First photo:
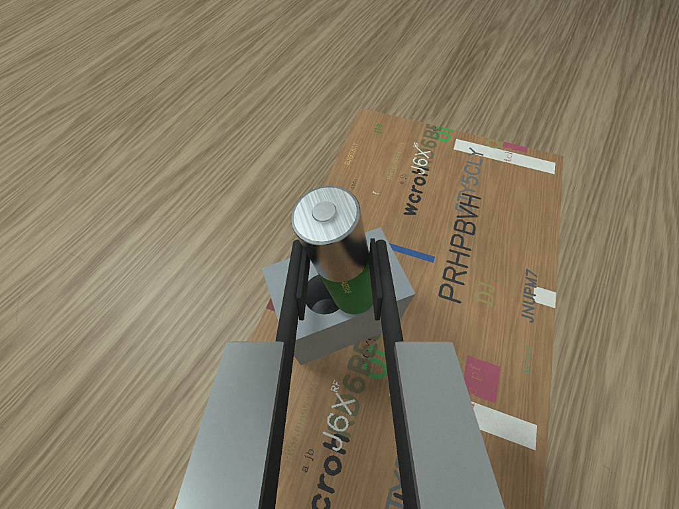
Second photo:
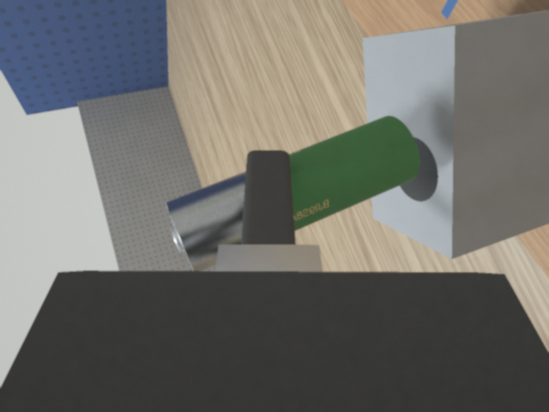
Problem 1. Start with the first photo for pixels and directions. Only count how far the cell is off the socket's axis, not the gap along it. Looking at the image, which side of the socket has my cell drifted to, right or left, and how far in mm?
Right, 15.2 mm
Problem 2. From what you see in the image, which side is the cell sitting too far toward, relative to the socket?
The right
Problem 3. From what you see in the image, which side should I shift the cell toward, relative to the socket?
The left
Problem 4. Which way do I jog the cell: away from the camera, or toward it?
away
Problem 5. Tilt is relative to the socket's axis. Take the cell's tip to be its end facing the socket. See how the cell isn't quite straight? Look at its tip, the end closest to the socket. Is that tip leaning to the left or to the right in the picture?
Right
